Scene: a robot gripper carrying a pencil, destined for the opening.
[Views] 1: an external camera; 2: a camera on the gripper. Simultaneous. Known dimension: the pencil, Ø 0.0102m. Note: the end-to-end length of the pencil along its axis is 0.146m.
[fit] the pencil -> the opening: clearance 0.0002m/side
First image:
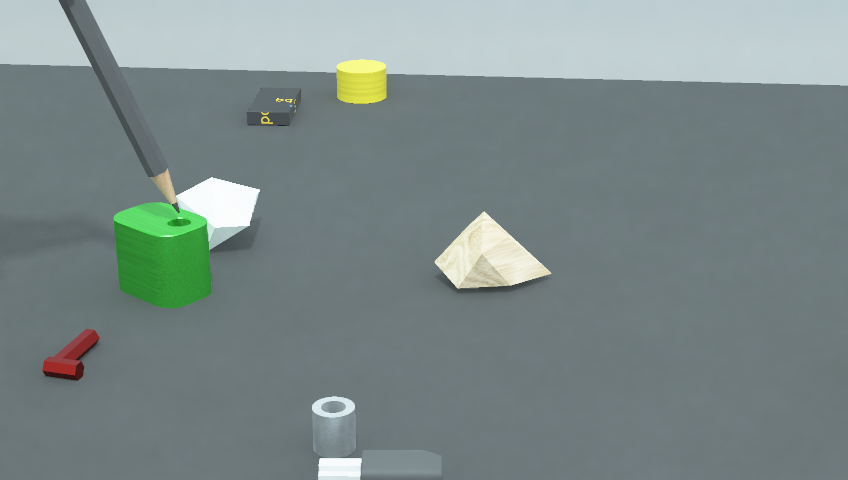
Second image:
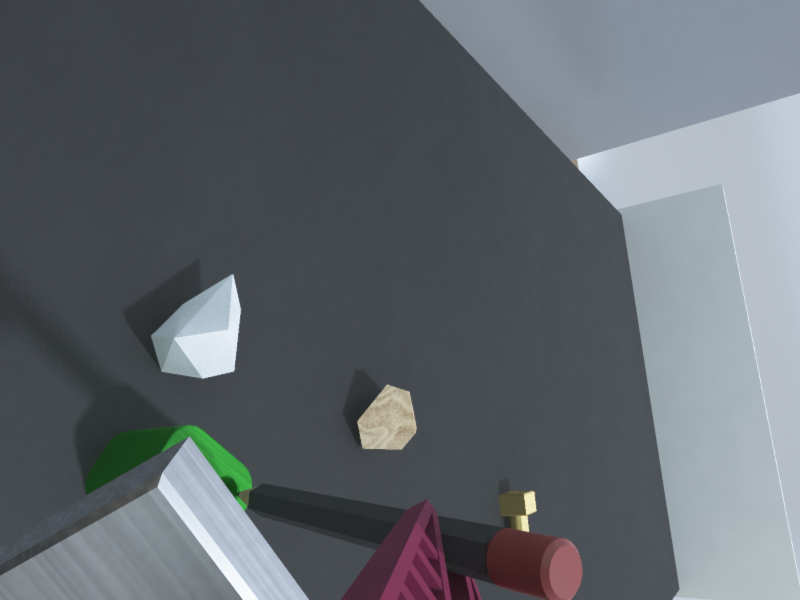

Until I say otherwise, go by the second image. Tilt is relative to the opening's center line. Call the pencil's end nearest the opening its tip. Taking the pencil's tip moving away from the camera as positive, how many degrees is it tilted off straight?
21°
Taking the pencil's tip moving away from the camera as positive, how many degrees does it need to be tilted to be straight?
-21°
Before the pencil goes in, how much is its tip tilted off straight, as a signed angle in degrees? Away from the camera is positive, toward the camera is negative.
+21°
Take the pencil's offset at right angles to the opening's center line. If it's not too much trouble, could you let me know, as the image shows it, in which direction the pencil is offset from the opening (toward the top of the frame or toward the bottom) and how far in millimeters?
Toward the bottom of the frame, 1 mm
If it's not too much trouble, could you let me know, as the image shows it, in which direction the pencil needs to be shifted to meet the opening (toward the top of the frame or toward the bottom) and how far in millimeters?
Toward the top of the frame, 1 mm
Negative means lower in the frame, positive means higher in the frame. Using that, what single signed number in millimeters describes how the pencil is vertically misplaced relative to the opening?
-1 mm
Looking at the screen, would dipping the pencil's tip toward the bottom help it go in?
Yes
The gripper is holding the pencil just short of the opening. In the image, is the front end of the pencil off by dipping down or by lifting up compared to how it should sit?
up
